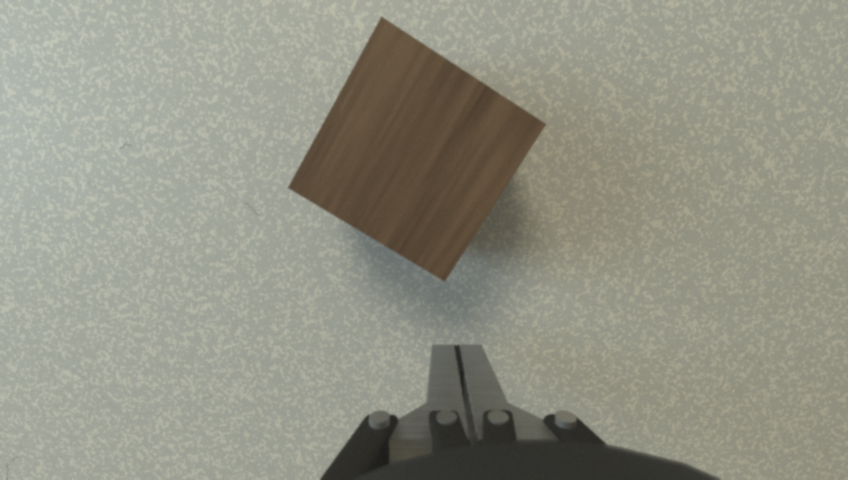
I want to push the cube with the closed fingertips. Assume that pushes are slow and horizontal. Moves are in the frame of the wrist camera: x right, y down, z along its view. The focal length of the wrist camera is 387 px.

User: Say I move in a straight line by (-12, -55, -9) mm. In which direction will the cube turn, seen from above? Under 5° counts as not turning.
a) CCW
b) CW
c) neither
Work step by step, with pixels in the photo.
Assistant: The push goes from (456, 359) to (421, 193).
In the photo, it goes mostly up.
The center of mass is at (417, 159).
The push's line passes through the center of mass.
Pushing up, through the center of mass, slides it with almost no turn.
Answer: c

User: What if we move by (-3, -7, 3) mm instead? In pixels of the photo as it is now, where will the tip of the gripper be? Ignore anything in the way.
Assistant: (447, 336)

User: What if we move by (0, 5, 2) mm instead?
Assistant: (454, 373)
